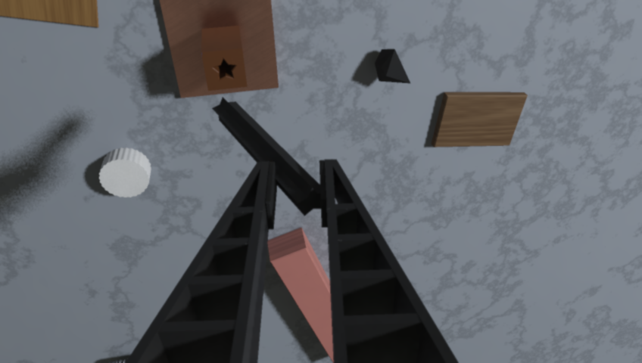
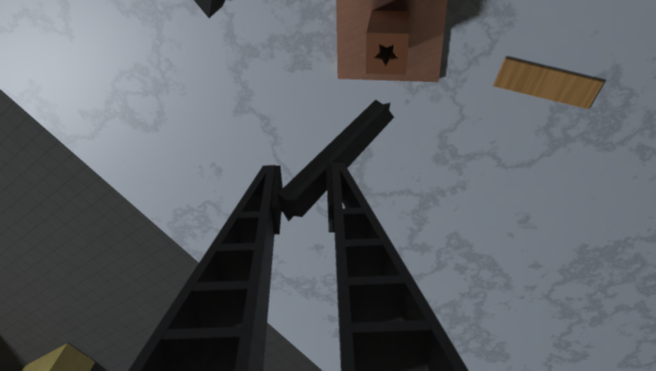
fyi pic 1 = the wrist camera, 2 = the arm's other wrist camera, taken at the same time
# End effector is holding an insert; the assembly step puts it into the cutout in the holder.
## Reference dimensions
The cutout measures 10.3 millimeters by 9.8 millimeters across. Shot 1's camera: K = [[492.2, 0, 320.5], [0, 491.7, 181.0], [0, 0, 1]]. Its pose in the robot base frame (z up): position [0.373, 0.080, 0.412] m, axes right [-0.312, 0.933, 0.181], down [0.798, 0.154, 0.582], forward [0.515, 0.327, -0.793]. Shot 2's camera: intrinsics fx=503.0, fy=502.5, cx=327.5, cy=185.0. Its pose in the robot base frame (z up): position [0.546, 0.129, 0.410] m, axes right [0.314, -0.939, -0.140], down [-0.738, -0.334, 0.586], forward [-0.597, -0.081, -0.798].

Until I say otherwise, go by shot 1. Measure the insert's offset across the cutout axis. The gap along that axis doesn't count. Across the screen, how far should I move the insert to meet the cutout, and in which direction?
1 mm to the right
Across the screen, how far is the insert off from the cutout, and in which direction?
1 mm to the left
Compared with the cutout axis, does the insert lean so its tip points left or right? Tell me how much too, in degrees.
Left, 21°
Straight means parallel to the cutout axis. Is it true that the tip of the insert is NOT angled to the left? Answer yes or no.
no
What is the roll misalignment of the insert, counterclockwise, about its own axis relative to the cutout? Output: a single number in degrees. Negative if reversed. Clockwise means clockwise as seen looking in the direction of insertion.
0
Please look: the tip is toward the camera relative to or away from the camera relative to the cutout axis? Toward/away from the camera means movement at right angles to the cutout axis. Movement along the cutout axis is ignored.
Toward
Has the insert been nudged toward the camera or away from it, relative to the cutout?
Toward it
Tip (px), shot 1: [224, 108]
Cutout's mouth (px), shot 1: [224, 70]
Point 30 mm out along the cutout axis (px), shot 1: [226, 99]
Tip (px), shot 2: [382, 110]
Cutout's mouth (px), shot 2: [386, 54]
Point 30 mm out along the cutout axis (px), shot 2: [383, 82]
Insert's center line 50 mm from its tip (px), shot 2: [317, 177]
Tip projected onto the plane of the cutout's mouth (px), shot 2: [388, 63]
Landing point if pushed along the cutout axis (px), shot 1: [221, 61]
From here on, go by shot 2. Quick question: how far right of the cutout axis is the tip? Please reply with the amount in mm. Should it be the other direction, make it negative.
1
